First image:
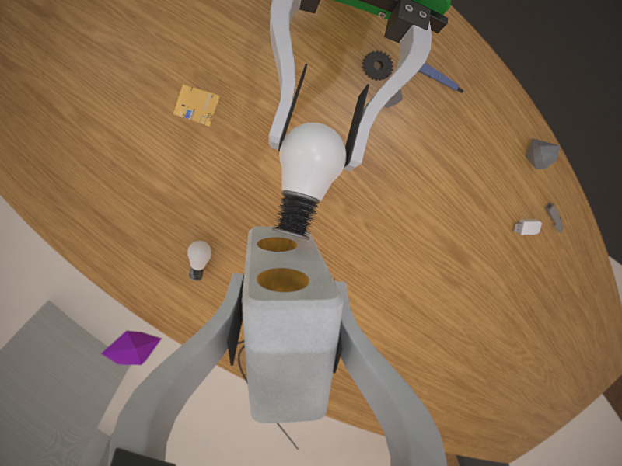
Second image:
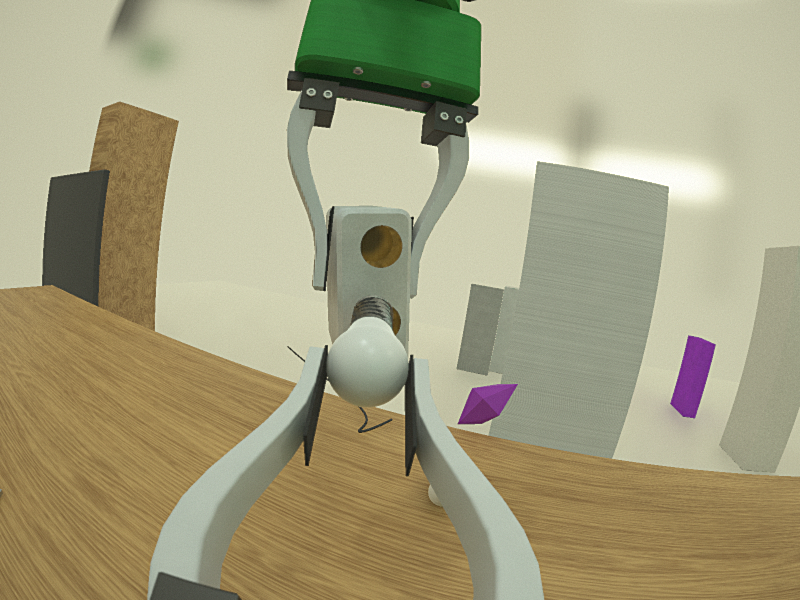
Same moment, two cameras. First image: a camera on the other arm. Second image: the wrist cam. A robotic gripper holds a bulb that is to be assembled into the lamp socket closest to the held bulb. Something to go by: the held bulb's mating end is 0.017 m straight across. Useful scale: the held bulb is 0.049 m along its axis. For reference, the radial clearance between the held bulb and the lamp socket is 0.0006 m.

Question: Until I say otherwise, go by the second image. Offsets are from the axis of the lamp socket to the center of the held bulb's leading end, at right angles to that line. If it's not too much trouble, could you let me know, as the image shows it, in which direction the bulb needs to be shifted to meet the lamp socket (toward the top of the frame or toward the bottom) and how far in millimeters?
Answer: Toward the bottom of the frame, 8.2 mm
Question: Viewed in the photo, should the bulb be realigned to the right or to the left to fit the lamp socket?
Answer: Right
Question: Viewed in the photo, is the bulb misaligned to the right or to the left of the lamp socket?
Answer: Left
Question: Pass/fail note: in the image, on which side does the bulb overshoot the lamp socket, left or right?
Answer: Left
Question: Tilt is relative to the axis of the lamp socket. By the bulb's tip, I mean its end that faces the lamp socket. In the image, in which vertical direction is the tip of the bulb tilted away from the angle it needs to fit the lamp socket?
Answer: Up
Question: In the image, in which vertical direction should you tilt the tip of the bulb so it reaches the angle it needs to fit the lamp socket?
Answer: Down
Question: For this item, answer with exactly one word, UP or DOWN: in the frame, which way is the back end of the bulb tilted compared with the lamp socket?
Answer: DOWN
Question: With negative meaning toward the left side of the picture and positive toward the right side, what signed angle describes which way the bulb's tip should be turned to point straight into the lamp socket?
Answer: -14.7°
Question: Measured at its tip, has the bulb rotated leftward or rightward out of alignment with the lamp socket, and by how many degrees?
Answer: Rightward, 14.7°
